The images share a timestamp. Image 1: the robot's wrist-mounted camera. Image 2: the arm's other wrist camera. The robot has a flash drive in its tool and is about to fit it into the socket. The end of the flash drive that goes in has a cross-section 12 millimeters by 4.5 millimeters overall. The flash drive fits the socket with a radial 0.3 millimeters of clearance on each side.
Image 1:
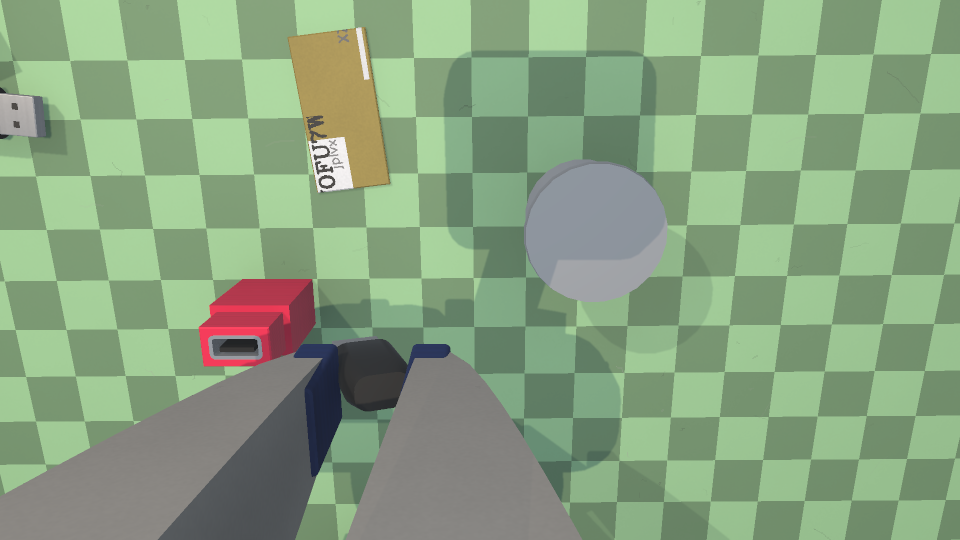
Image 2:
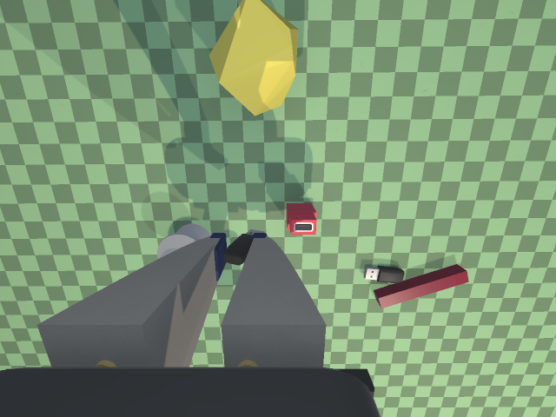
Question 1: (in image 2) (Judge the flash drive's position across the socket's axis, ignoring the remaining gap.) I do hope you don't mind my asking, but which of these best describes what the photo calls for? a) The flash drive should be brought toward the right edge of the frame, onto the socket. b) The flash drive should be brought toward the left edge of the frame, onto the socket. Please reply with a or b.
a

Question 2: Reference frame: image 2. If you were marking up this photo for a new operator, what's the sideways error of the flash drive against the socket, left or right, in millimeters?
Left, 34.1 mm

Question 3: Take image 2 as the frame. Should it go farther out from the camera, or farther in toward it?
Farther in toward the camera, 1.3 mm.

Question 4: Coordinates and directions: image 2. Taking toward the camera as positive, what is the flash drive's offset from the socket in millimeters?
-1.3 mm

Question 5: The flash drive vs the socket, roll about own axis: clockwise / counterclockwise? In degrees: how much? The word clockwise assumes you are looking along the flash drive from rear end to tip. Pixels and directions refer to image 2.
0°

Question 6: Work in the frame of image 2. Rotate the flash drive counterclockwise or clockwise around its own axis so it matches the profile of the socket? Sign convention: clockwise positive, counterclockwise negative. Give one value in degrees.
0

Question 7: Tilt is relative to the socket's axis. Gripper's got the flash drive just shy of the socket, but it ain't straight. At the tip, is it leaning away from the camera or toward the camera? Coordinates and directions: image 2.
Toward

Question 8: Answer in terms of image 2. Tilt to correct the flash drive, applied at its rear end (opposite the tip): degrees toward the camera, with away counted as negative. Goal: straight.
5°

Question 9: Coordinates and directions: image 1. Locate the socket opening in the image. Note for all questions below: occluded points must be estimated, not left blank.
(235,347)

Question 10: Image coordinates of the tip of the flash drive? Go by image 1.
(354,346)

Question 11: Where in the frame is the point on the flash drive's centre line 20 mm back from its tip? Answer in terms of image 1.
(369,369)

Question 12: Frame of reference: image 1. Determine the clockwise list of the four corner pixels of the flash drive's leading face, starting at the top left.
(331,340), (376,335), (377,351), (332,357)

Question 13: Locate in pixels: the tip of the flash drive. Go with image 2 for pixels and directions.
(257,232)

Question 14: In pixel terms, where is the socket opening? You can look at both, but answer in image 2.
(303,227)

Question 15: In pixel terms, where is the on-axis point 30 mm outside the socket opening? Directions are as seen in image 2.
(308,244)

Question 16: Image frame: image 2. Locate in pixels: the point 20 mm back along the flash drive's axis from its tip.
(244,246)

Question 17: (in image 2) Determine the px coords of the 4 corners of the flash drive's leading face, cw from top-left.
(250,229), (265,231), (265,236), (250,234)

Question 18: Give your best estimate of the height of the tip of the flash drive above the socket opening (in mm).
5.1

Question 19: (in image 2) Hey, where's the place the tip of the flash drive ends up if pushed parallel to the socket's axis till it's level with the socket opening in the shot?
(258,230)

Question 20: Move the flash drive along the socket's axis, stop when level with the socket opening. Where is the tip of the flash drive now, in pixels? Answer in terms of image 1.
(358,339)
